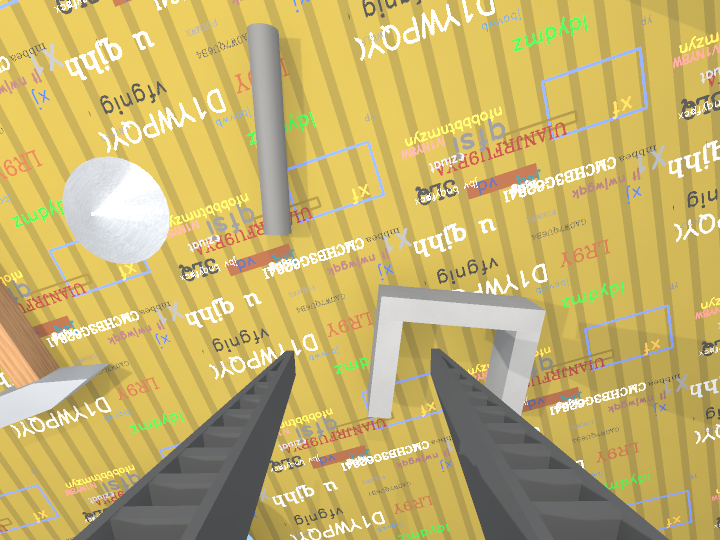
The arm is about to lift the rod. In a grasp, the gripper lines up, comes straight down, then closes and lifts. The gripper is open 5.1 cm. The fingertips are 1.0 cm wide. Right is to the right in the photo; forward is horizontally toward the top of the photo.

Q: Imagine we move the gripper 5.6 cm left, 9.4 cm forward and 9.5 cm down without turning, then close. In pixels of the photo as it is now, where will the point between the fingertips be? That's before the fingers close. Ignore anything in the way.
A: (267, 138)

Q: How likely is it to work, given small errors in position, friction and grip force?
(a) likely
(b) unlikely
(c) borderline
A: a

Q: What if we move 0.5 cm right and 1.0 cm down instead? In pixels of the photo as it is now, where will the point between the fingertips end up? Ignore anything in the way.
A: (374, 349)

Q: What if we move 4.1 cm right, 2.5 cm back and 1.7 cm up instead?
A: (481, 453)

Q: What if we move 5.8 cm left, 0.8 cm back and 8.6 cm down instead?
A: (270, 305)

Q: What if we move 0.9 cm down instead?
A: (362, 350)

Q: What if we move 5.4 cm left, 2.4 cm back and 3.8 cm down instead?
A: (255, 366)

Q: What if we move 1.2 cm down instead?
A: (362, 347)
